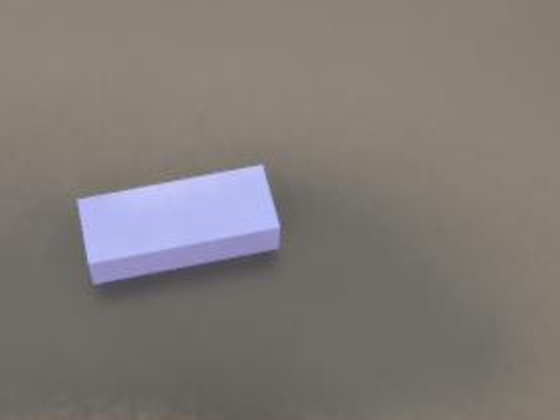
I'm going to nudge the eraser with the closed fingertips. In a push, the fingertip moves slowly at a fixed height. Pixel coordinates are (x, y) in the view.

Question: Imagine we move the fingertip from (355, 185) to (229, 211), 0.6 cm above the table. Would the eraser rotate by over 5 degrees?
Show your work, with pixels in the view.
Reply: In the view, it goes mostly left.
The center of mass is at (178, 224).
The push's line passes through the center of mass.
Pushing left, through the center of mass, slides it with almost no turn.
Answer: No
